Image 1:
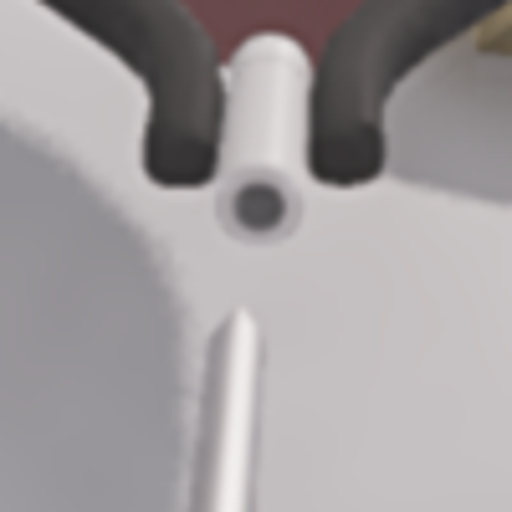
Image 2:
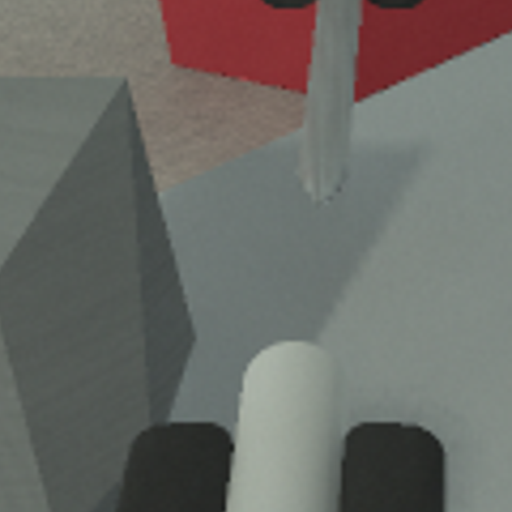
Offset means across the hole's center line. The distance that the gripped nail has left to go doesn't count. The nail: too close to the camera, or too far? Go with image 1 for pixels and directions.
Too close

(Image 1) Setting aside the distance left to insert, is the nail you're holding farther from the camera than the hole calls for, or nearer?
Nearer

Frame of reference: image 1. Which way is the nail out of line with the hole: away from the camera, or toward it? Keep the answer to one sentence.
It is out of line toward the camera.

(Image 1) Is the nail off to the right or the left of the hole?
It's off to the left.

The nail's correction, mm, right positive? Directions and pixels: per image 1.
1 mm

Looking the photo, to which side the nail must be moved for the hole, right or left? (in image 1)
Right
